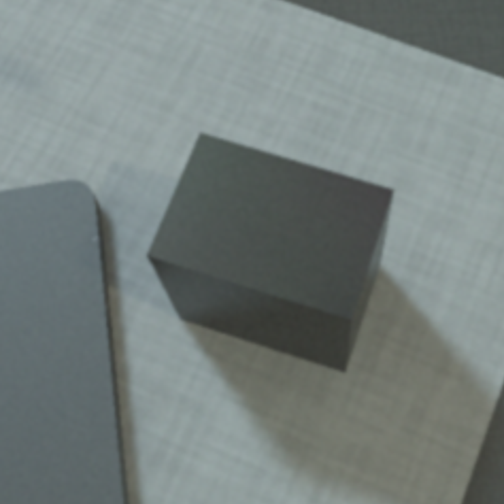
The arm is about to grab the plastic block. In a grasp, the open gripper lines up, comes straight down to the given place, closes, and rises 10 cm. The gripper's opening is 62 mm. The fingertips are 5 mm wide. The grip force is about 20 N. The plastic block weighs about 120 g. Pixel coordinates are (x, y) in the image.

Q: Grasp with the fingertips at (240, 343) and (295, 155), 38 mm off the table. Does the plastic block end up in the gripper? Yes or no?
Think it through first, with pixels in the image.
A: Way in: clear.
The fingers overlap it by 22 mm from their tips.
Width at the pads: 39 mm
Once gripped, the pads press on it head-on.
Weight: about 120 g
Center of mass: (277, 260), 3 mm horizontally from the middle of where it's gripped
The pads can hold that.
Answer: Yes
